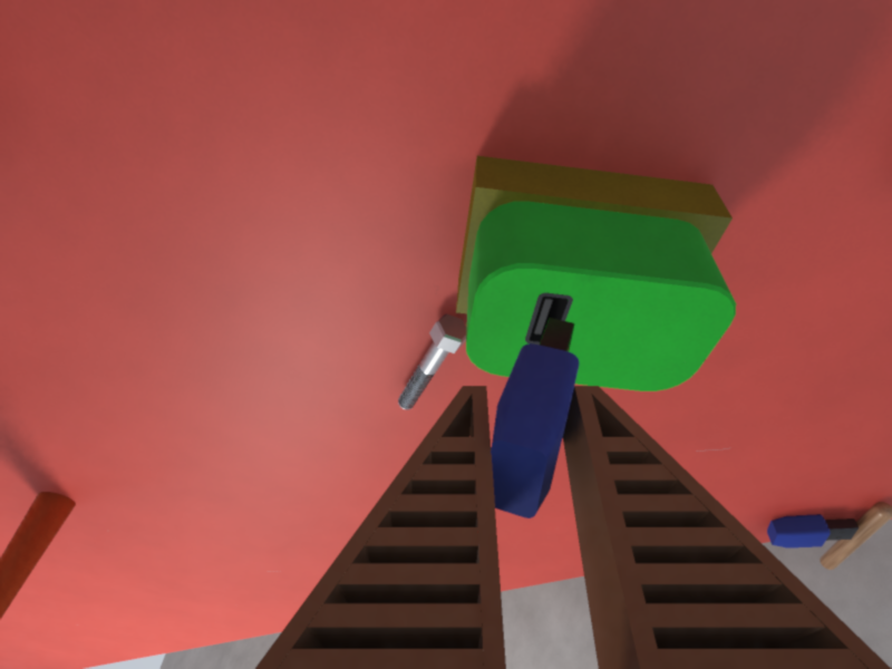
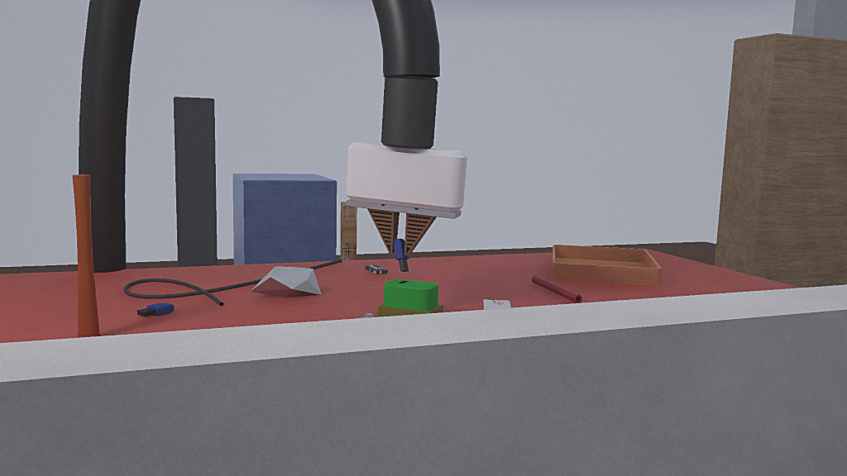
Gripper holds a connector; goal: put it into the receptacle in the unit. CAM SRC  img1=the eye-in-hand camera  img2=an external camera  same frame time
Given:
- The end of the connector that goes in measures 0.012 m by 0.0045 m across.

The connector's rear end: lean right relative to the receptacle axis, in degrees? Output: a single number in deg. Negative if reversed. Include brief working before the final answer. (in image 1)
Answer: Leading end at [556, 348]
30 mm back along its center line: [518, 469]
If it were straight, that would be at [576, 510]
The difference has a component of 51.9 px left
At about 7.57 px/mm, that's 51.9 / 7.57 = 6.9 mm
Its rear end leans asin(6.9 / 30) = 13° that way, so its leading end points right
Answer: -13

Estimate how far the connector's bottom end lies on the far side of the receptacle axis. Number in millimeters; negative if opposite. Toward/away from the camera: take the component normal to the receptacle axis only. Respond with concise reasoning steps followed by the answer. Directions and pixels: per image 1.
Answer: Image 1: leading end at [556, 348], receptacle at [547, 320]
Image 2: leading end at [404, 271], receptacle at [403, 282]
Let g be the gap along the axis, d the offset away from image 1's camera, and s the offset to the right in image 1
s ≈ 1.0 mm
In image 1 it looks 5.1 mm out along the axis: 0.71 g + 0.71 d = 5.1
In image 2 it looks 10.7 mm out along the axis: 0.98 g - 0.21 d - 0.02 s = 10.7
Solving: g = 10.3 mm, d = -3.1 mm
Answer: -3.1

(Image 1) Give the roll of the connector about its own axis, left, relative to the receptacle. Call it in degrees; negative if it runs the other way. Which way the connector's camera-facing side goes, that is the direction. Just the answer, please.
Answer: +6

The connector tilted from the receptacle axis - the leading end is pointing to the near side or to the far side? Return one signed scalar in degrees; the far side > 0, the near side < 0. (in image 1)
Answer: +17
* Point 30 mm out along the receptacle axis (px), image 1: [563, 456]
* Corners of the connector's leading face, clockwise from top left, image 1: [549, 316], [575, 322], [563, 377], [539, 372]
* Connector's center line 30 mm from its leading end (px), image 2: [399, 241]
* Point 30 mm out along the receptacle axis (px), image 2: [403, 252]
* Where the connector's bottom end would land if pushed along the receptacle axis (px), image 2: [404, 281]
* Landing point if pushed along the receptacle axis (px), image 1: [551, 308]

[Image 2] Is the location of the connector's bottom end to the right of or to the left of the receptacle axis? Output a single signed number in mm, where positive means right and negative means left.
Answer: +1.3

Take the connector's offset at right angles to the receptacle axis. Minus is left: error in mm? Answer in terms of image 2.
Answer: 1.3 mm
